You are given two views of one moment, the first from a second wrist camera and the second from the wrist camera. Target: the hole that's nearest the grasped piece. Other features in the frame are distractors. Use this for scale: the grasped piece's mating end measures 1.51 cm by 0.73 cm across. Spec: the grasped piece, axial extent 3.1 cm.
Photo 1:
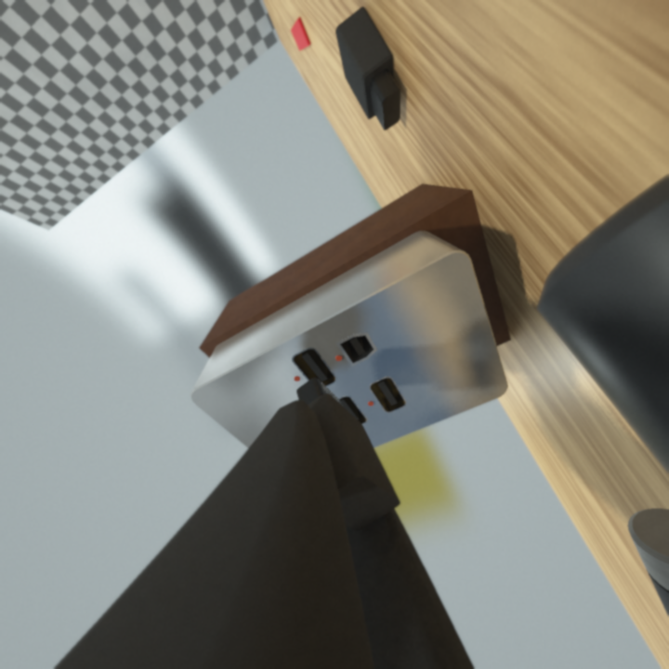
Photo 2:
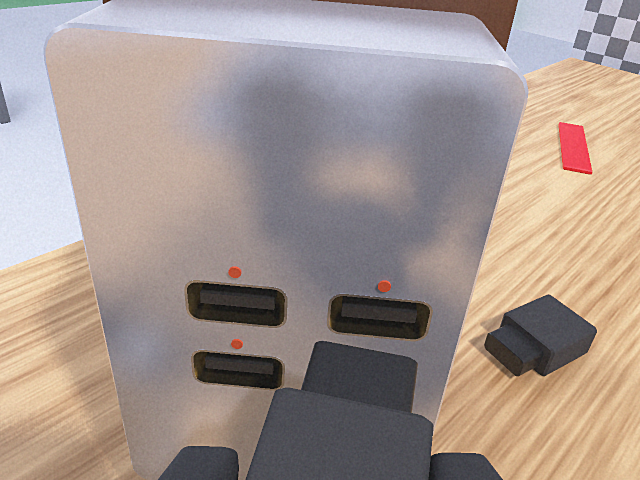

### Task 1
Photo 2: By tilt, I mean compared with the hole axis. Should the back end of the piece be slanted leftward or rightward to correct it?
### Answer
It should be slanted rightward.
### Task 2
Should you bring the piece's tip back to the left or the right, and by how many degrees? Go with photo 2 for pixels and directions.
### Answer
The left, 10°
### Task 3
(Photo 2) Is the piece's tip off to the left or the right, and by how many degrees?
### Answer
The right, 10°
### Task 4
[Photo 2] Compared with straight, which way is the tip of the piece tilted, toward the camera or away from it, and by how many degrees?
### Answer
Toward the camera, 10°
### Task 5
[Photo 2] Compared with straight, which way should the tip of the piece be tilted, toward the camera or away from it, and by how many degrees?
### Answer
Away from the camera, 10°
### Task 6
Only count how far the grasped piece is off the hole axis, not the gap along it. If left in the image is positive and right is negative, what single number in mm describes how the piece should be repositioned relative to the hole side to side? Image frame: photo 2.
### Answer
-2 mm
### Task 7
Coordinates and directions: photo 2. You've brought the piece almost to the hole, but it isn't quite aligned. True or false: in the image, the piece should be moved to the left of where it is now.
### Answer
False
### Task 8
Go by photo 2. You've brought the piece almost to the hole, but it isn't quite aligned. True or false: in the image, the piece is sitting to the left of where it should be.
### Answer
True
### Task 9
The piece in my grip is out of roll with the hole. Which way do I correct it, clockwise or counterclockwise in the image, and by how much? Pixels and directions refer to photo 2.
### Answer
Clockwise, by 3°.
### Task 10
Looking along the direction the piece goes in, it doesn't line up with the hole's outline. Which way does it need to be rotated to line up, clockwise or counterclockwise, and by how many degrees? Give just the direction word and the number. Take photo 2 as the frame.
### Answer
clockwise 3
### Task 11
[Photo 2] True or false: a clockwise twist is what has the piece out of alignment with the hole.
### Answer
False
